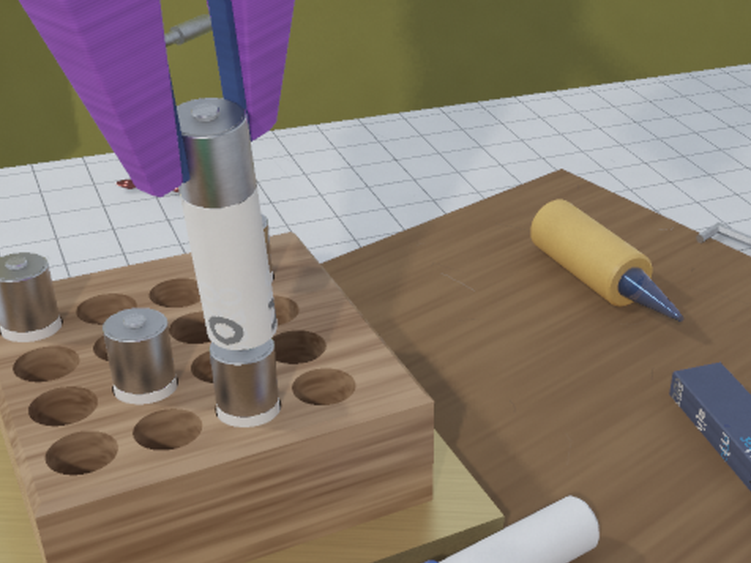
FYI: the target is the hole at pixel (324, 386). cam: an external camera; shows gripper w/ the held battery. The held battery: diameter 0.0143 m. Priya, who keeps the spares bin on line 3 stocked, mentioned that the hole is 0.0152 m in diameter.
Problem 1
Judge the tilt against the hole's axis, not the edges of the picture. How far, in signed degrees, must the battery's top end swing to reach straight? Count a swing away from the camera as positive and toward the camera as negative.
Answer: +6.8°
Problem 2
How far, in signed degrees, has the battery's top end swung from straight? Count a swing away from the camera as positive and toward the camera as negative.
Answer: -6.8°
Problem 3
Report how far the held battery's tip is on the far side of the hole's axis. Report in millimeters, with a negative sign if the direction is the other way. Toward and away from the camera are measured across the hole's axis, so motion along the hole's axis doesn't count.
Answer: -18.9
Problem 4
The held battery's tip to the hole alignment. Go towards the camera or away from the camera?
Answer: away
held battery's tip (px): (242, 329)
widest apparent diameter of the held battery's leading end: 70 px
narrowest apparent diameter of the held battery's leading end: 43 px
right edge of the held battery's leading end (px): (277, 325)
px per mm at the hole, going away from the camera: 2.4
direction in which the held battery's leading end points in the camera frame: [-0.03, 0.74, 0.67]
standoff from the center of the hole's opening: 30.2 mm
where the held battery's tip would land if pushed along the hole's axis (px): (254, 441)
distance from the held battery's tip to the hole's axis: 25.3 mm
